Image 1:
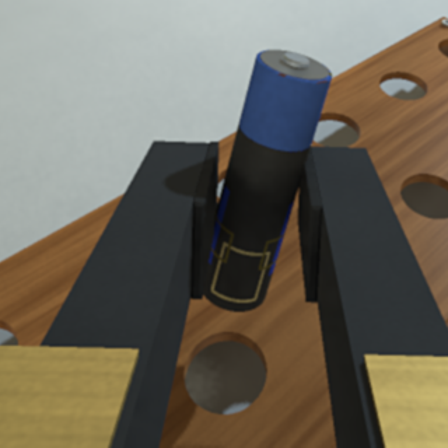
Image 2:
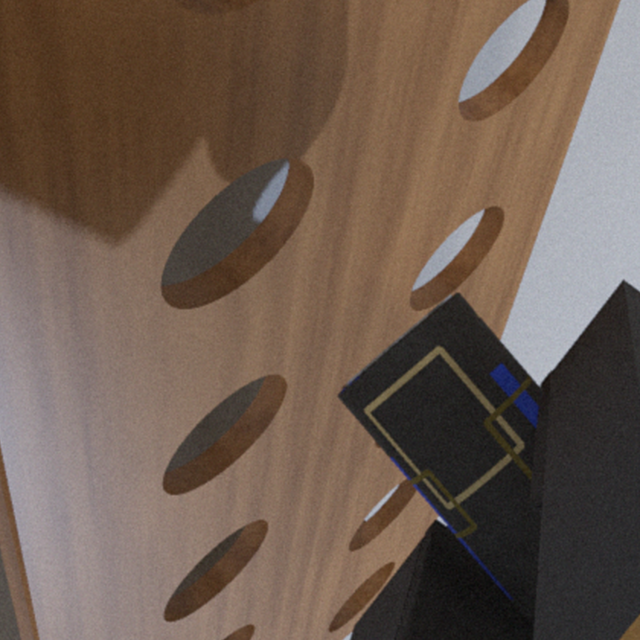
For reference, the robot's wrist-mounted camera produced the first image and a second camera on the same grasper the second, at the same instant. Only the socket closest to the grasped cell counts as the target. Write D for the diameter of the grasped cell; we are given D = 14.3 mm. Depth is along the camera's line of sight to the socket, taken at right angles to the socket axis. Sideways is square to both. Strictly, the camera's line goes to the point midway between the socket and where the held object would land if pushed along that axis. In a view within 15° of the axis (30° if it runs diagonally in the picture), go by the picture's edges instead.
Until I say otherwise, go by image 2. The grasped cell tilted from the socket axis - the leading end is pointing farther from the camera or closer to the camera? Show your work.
If it were straight, the grasped cell would be seen about 72° from end-on
It's seen about 89° from end-on
Its rear end leans 89 - 72 = 17° farther from the camera, so its leading end points closer to the camera
So: closer

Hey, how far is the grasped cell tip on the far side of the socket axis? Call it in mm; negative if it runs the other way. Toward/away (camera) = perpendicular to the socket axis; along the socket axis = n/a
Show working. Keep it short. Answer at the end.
Image 2: leading end at [396, 340], socket at [240, 234]
Image 1: leading end at [232, 287], socket at [225, 370]
Let g be the gap along the axis, d the offset away from image 2's camera, and s the offset downward in image 2
s ≈ -2.4 mm
In image 2 it looks 16.6 mm out along the axis: 0.9 g + 0.43 d = 16.6
In image 1 it looks 14.8 mm out along the axis: 0.5 g + 0.8 d - 0.34 s = 14.8
Solving: g = 14.4 mm, d = 8.5 mm
So: +8.5
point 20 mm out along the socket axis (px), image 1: [226, 309]
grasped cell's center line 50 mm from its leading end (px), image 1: [294, 63]
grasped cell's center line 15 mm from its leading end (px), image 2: [503, 466]
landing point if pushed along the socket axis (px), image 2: [289, 242]
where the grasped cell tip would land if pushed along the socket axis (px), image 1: [231, 329]

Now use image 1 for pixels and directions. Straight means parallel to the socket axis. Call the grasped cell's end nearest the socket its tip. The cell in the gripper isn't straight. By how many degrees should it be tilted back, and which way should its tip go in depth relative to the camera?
13°, tip away from the camera

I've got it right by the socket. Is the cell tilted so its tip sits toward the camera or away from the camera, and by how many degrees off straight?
Tip toward the camera, 13°
